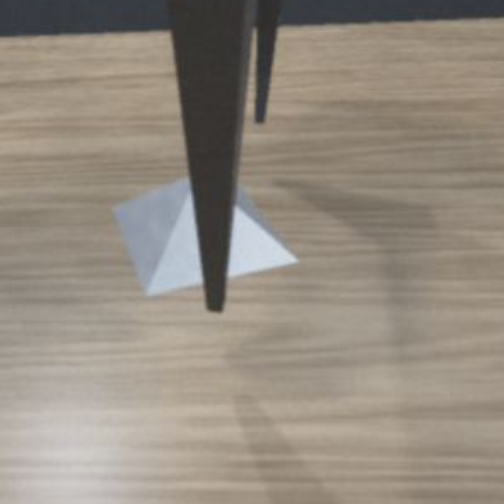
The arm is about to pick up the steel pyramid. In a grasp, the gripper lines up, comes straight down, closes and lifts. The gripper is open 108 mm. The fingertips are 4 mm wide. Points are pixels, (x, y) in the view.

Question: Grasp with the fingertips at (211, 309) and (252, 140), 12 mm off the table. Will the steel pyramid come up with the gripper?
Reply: No
